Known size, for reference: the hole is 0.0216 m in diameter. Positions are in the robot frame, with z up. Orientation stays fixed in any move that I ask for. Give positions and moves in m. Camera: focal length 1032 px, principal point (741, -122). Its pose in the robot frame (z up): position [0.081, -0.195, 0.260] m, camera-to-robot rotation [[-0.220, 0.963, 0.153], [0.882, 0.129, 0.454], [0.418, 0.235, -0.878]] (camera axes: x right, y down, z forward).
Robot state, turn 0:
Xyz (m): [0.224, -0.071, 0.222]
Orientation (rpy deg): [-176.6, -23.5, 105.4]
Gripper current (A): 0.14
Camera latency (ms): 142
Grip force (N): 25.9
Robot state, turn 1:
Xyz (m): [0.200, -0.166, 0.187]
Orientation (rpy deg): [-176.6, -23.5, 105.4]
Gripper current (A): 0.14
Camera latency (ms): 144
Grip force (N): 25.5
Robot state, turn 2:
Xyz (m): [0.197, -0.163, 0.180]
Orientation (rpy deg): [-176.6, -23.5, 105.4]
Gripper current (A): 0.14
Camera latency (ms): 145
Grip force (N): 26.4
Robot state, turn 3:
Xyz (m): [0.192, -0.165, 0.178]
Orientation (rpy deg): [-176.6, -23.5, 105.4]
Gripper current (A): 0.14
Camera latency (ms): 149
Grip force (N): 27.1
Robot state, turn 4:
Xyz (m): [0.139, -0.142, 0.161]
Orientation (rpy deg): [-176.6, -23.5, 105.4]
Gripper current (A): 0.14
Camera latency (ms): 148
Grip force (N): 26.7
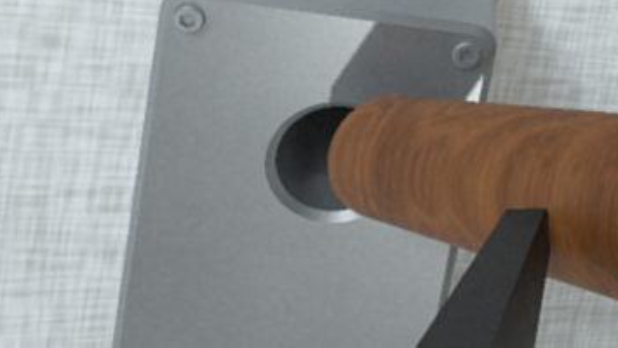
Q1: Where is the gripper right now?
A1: [0.139, -0.142, 0.161]
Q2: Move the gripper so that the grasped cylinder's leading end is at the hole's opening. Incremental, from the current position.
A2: [0.008, -0.006, -0.012]
